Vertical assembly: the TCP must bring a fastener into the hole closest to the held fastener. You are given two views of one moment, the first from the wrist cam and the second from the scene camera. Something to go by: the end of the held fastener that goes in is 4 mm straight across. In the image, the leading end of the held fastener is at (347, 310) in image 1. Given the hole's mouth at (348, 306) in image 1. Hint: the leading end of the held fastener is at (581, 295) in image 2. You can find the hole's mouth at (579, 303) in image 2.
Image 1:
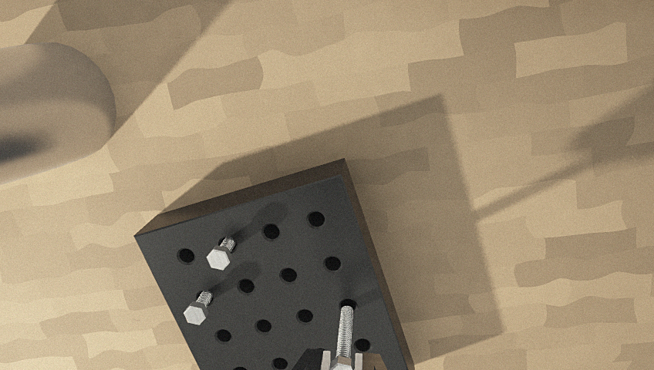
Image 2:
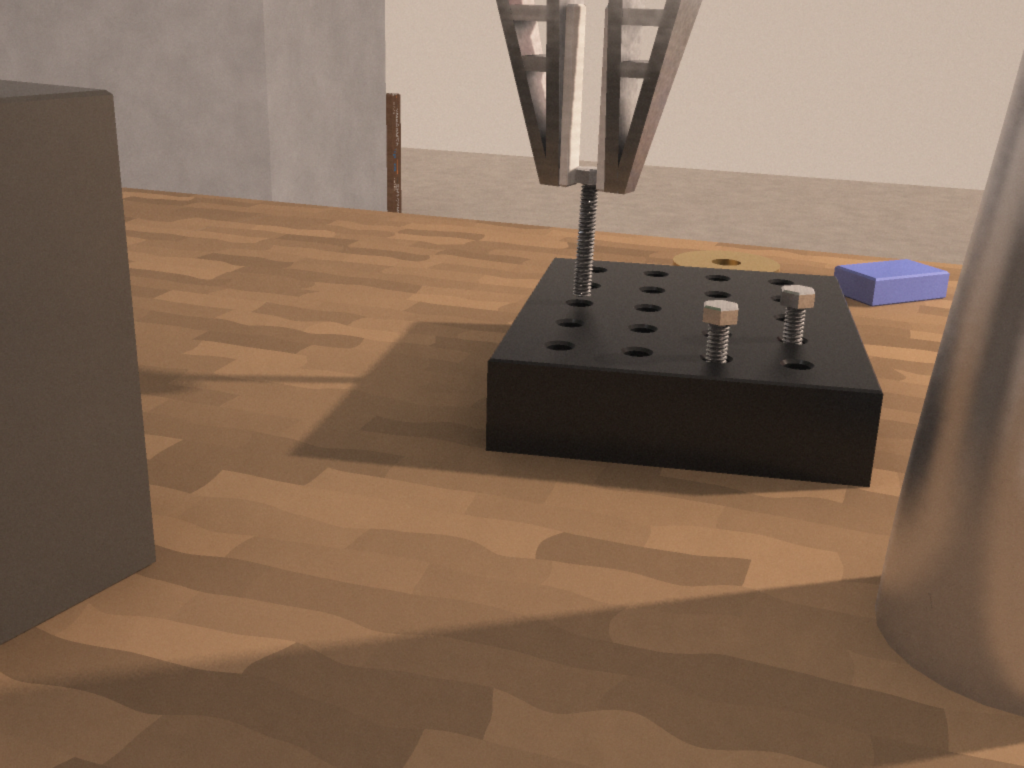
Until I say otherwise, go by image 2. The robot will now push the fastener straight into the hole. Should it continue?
Not yet. Swing the fastener's rear end 3 deg nearer to the camera, pivoting on its tip. Then guide it straight in.
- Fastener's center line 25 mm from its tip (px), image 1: (342, 367)
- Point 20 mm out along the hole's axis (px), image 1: (345, 346)
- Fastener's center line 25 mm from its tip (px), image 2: (590, 179)
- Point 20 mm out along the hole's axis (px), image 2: (583, 212)
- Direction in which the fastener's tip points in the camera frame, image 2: [-0.06, 0.96, 0.29]
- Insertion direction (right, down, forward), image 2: [-0.03, 0.94, 0.34]
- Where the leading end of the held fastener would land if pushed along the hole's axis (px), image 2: (581, 302)
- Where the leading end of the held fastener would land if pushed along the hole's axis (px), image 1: (347, 307)
